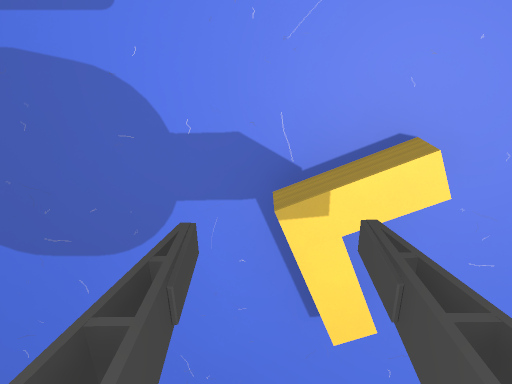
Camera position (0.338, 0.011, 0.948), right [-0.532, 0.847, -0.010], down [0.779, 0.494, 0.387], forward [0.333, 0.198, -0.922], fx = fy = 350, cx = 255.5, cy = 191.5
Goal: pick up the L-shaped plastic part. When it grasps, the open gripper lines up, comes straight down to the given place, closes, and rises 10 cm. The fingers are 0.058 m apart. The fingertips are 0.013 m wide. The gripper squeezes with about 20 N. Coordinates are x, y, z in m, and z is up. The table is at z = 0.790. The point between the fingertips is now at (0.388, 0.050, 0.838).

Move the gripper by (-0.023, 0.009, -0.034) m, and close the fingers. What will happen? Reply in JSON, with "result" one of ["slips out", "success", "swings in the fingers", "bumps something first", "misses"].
{"result": "bumps something first"}

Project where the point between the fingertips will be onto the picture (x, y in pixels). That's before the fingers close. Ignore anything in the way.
(320, 167)

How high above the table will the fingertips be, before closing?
0.014 m

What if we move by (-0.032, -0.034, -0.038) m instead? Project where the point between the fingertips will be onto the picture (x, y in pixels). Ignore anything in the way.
(247, 93)

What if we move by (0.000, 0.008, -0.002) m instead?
(295, 243)

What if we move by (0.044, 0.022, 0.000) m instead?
(262, 340)

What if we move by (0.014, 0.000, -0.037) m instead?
(257, 219)

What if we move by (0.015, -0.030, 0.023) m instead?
(170, 265)

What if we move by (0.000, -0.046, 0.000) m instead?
(162, 172)

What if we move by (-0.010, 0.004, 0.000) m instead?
(303, 221)
